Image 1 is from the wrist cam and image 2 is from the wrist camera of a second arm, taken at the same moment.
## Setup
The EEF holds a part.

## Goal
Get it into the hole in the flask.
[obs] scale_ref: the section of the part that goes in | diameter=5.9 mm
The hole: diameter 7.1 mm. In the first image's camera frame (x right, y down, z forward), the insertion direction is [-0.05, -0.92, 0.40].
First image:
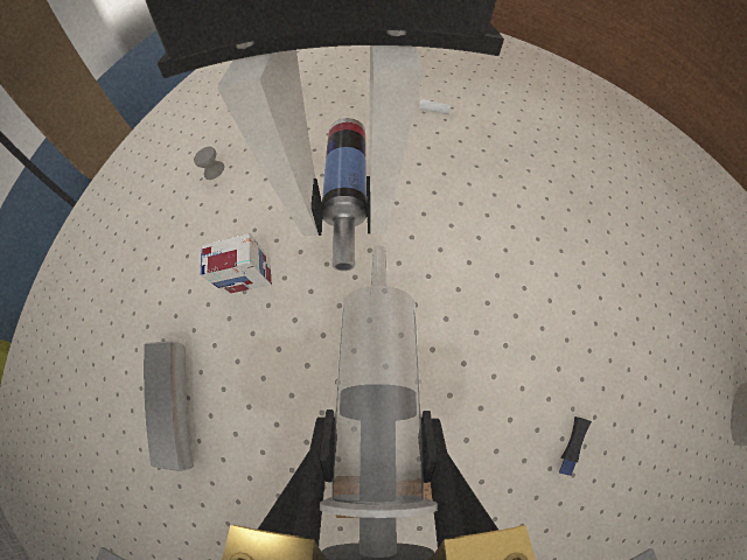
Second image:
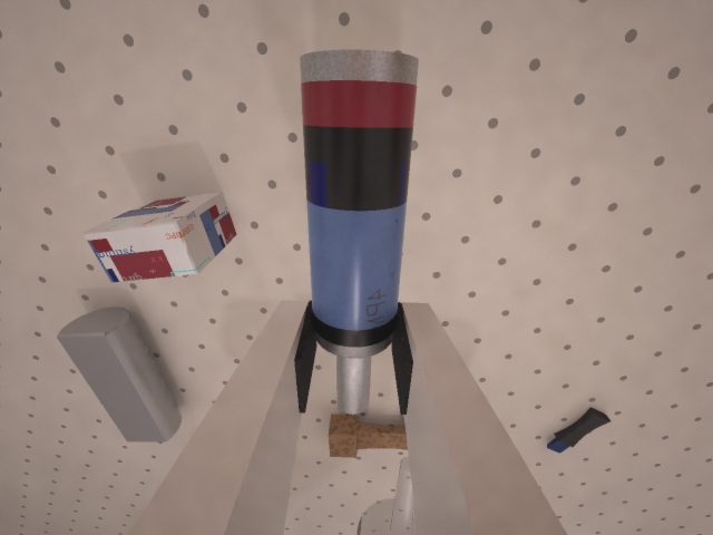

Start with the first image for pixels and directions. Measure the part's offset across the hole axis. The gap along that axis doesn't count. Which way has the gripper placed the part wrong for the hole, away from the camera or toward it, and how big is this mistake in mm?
Toward the camera, 18 mm.
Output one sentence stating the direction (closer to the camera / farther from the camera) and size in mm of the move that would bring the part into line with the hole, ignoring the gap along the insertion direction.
Move it 18 mm farther from the camera.
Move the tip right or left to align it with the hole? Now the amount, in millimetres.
Left, 14 mm
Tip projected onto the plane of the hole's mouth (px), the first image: (379, 245)
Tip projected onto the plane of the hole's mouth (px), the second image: (410, 459)
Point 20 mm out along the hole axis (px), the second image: (352, 445)
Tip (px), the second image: (409, 464)
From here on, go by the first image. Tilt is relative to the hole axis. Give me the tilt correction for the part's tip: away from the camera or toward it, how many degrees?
Toward the camera, 13°
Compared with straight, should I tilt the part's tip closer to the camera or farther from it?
Closer to the camera.
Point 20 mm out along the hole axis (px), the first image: (343, 312)
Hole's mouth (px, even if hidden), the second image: (353, 401)
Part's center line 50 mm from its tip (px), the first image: (378, 384)
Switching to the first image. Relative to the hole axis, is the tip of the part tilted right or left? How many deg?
Right, 3°
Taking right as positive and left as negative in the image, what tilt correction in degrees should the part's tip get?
-3°
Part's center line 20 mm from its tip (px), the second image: (401, 526)
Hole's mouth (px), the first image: (343, 266)
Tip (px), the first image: (379, 249)
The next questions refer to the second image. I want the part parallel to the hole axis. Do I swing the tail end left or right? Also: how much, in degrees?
Right, 2°
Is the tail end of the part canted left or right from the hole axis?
Left
